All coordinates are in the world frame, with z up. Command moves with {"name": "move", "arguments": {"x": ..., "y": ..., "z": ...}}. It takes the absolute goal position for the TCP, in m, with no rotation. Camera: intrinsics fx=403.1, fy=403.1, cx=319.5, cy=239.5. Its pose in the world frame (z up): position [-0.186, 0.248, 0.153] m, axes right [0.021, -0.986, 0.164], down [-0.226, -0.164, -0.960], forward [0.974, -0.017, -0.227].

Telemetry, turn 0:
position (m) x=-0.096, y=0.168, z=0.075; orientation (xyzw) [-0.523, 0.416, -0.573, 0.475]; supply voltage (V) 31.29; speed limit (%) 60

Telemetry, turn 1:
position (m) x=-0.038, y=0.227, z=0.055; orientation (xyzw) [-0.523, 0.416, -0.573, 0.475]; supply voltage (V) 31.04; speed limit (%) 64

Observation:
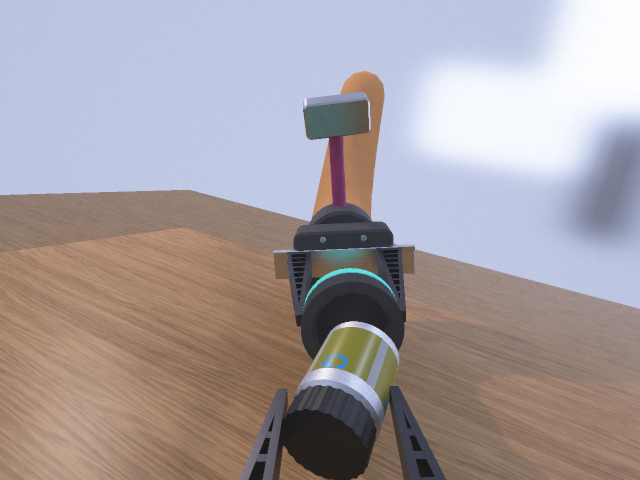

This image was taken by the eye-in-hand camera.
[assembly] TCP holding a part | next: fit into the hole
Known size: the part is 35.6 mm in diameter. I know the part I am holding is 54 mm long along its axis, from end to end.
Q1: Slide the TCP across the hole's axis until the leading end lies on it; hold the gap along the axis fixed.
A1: {"name": "move", "arguments": {"x": -0.038, "y": 0.230, "z": 0.052}}
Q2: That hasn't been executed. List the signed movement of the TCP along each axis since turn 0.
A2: x=0.058, y=0.059, z=-0.020
